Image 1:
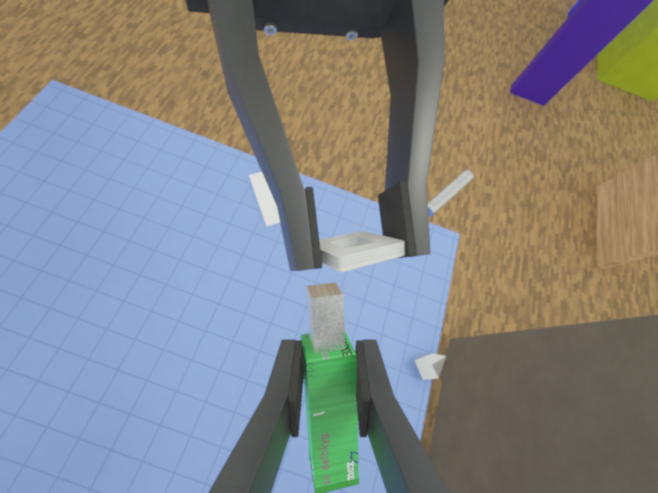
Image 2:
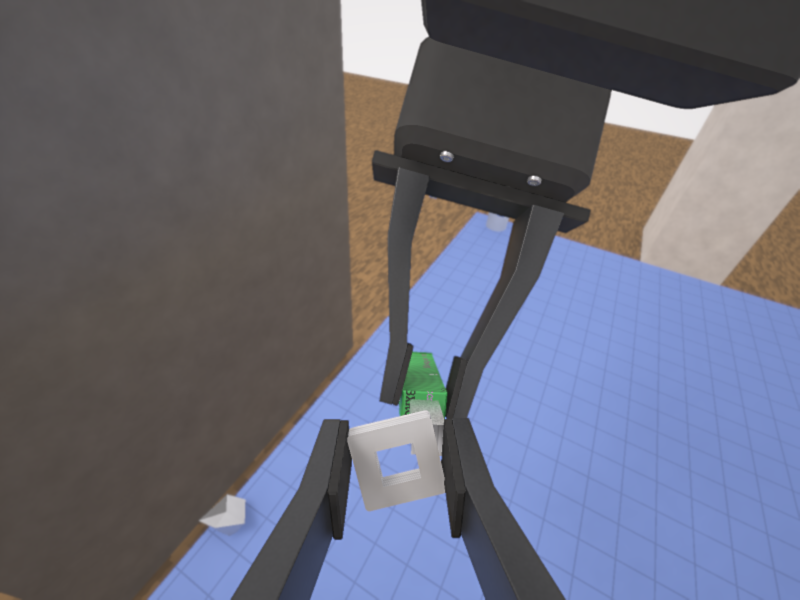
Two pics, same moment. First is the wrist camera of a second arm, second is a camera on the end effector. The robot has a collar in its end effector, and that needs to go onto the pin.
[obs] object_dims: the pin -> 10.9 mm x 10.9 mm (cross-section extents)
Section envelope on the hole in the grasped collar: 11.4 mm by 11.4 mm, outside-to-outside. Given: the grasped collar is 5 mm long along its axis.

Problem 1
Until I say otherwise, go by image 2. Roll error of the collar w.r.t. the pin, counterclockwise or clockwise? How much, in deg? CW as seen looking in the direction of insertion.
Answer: Counterclockwise, 16.1°
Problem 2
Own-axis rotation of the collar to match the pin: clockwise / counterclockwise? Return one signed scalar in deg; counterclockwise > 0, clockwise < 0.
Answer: -16.1
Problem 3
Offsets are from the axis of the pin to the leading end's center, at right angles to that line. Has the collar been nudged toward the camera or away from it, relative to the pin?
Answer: Toward it
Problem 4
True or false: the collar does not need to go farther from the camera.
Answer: False
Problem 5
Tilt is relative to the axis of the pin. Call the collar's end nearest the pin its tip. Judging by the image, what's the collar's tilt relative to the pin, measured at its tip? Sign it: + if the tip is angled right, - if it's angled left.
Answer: -2.3°
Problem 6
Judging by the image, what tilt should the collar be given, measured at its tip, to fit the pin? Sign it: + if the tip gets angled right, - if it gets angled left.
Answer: 2.3°
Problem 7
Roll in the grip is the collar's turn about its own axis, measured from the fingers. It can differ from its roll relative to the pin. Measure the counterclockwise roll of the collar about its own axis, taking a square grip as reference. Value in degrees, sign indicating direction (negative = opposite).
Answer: 12.3
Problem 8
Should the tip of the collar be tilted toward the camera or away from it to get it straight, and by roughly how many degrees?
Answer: Away from the camera, 2.1°
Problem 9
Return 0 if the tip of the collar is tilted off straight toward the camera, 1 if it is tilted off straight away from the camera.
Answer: 0
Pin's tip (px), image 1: [324, 289]
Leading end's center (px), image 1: [353, 255]
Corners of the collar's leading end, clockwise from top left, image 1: [305, 255], [363, 242], [406, 255], [340, 273]
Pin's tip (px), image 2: [428, 439]
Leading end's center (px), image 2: [397, 455]
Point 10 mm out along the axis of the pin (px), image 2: [431, 456]
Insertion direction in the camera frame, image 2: [-0.02, -0.12, 0.99]
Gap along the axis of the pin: 11.4 mm
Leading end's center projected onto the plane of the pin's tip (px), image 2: [396, 437]
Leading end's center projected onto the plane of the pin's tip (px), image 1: [354, 286]
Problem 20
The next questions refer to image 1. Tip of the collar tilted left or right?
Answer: Right
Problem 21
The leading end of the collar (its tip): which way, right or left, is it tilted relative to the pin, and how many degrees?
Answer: Right, 2.9°
